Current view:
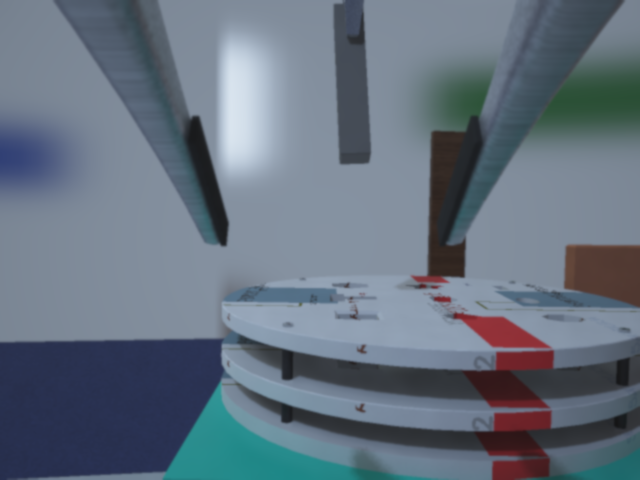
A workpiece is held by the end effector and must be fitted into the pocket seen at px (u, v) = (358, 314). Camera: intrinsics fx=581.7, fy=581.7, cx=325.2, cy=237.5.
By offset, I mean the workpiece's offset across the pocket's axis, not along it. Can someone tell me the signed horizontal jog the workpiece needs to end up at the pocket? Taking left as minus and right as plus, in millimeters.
+3 mm

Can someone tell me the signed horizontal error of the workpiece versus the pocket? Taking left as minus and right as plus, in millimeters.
-3 mm

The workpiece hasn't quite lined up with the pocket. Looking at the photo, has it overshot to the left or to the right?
It has overshot to the left.

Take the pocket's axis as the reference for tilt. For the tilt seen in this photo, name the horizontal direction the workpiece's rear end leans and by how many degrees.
Left, 4°

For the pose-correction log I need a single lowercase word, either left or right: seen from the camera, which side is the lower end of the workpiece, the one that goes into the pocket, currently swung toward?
right

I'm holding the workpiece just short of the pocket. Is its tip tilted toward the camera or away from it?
Toward the camera.

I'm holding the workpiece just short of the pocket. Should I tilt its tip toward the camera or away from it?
Away from the camera.

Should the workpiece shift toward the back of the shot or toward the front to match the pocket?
Toward the front

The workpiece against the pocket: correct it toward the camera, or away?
toward the camera

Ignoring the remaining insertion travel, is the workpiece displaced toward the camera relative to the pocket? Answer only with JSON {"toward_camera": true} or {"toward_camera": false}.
{"toward_camera": false}
